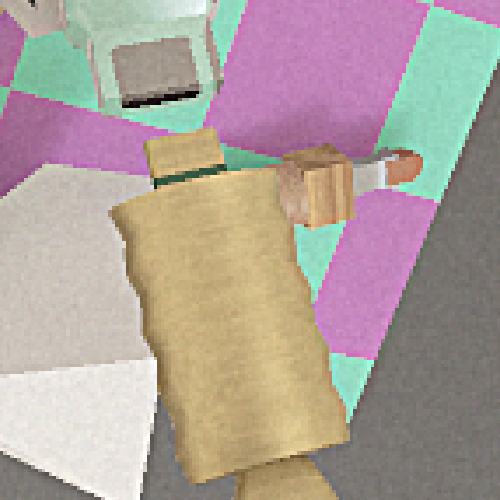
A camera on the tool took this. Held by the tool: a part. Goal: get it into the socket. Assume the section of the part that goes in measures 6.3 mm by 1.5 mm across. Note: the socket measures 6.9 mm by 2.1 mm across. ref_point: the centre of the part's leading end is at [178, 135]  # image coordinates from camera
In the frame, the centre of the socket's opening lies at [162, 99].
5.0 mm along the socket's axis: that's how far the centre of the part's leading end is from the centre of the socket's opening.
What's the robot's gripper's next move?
Tilt the part's back end 3 degrees left, pivoting on its tip. Twist it 5 degrees counterclockwise, as seen from its back end. Shift the part 0.7 mm left and 5.2 mm to the far side. Then slide it straight in.

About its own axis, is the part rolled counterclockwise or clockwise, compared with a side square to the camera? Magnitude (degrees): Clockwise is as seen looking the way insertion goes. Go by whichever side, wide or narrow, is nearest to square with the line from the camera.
Clockwise, 15 degrees
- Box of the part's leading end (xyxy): [141, 125, 216, 146]
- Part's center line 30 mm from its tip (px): [279, 493]
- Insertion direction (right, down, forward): [-0.23, -0.96, 0.18]
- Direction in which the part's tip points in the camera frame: [-0.28, -0.95, 0.15]
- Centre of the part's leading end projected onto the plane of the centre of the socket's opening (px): [165, 78]
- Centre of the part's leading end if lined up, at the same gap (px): [174, 154]
